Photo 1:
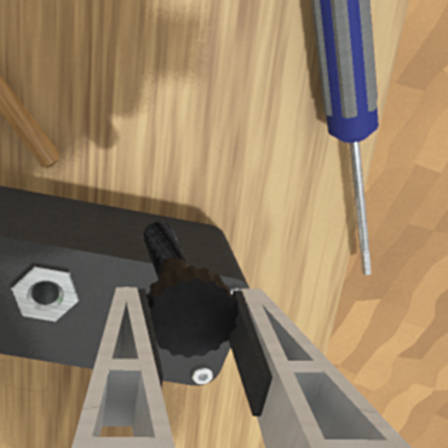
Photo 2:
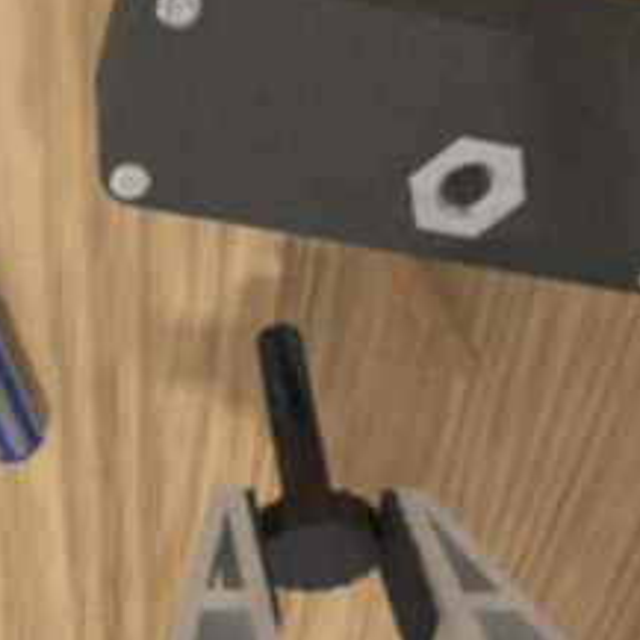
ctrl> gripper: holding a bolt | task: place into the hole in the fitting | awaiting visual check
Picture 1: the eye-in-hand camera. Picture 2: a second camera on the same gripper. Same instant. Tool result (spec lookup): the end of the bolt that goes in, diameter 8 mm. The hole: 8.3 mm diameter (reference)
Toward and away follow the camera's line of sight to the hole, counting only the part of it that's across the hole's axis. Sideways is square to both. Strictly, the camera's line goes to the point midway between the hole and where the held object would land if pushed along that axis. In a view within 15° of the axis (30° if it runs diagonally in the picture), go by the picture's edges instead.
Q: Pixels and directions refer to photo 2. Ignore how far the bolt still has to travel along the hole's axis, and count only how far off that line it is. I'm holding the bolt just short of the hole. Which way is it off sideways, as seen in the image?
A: Left.

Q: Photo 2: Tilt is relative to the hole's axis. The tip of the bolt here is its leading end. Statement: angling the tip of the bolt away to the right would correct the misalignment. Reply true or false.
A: false

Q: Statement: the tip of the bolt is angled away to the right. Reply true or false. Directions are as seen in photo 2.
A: true

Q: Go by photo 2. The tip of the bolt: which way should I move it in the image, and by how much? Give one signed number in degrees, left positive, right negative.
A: 2.7°

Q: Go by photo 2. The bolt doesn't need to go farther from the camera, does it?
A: No, it doesn't.

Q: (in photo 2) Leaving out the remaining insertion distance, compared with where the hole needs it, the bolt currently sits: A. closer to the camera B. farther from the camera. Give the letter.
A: B

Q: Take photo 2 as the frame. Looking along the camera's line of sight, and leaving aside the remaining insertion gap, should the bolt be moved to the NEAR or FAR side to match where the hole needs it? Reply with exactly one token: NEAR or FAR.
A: NEAR

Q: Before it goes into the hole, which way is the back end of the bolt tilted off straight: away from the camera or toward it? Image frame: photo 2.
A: The back end is tilted 6.3° away from the camera.

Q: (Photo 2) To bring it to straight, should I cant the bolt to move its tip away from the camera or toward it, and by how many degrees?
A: Tip away from the camera, 6.3°
